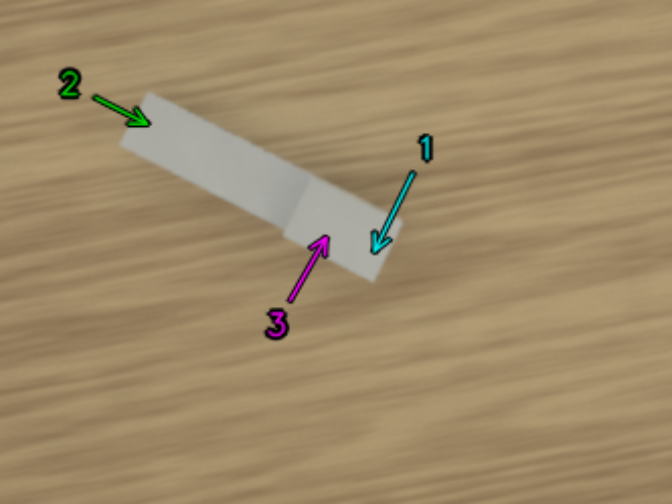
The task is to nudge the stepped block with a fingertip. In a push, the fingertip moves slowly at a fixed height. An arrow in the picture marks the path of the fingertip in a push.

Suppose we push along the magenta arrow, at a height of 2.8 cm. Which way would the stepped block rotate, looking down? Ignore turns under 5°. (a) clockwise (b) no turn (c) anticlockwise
c
